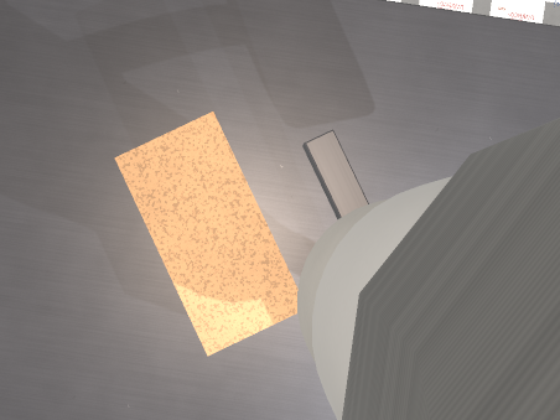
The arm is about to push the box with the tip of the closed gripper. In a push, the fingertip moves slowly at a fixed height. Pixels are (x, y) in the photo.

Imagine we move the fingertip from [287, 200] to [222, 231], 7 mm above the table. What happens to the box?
It slides along with almost no turn.
